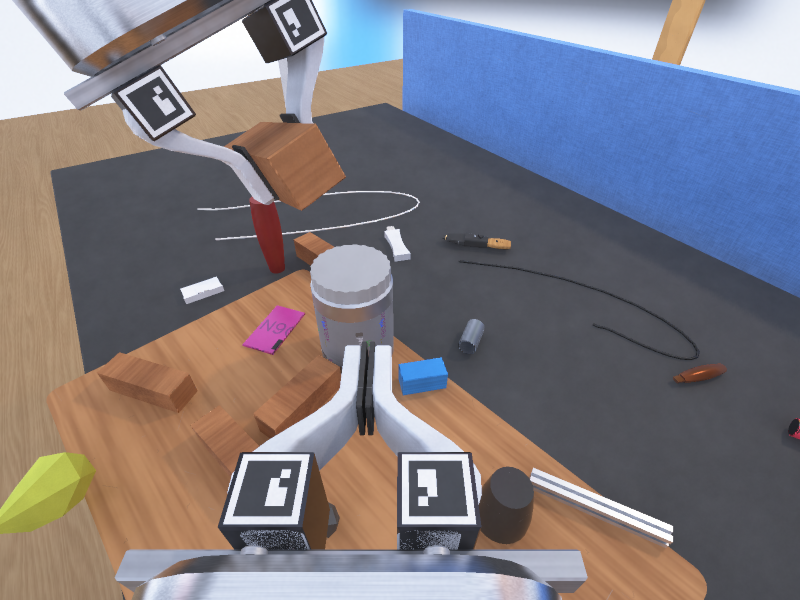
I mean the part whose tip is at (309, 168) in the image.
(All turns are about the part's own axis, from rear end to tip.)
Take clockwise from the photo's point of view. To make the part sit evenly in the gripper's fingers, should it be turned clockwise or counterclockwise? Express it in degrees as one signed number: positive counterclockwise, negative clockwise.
-1
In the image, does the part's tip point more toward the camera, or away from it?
Toward
